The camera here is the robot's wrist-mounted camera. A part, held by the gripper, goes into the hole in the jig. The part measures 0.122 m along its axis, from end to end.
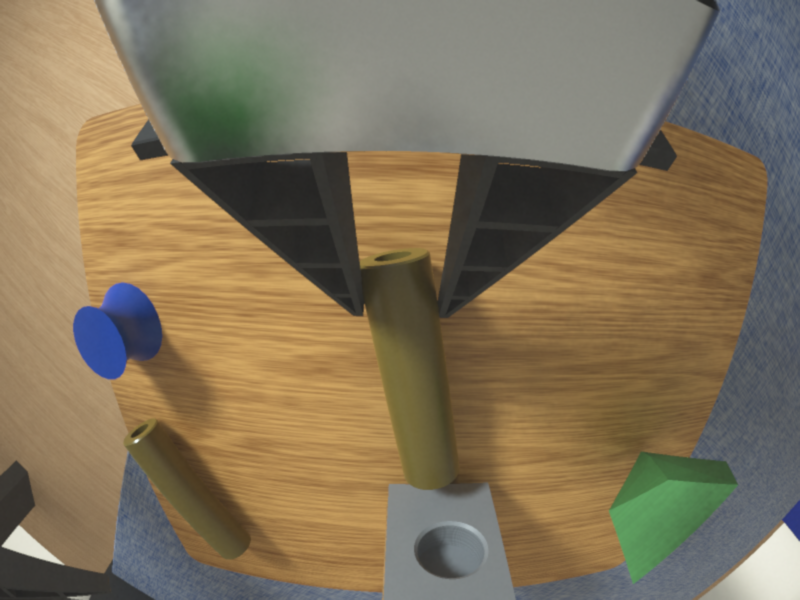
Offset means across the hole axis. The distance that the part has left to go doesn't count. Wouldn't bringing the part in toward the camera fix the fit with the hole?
Yes

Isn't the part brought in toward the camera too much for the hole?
No

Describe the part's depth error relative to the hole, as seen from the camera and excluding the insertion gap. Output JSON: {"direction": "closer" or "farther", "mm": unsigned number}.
{"direction": "farther", "mm": 36.9}

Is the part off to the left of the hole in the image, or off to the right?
It's off to the left.

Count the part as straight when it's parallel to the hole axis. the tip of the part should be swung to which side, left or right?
left

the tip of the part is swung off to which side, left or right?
right
